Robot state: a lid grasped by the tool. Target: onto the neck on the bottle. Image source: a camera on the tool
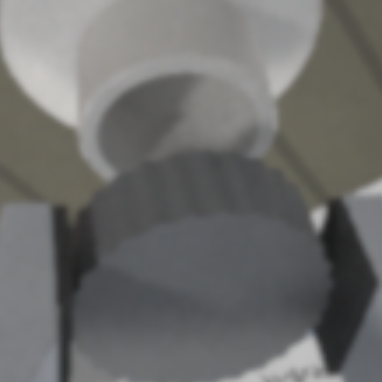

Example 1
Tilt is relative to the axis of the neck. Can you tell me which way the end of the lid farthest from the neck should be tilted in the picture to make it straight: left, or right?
Left
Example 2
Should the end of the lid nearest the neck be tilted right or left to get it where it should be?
right
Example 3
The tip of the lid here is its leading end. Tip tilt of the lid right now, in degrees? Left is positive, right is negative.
+4°
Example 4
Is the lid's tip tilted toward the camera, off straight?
No.
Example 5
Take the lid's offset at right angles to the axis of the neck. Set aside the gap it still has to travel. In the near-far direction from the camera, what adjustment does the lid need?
Move it nearer the camera.
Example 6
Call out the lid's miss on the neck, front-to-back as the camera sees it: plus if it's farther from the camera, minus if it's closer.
+5.4 mm
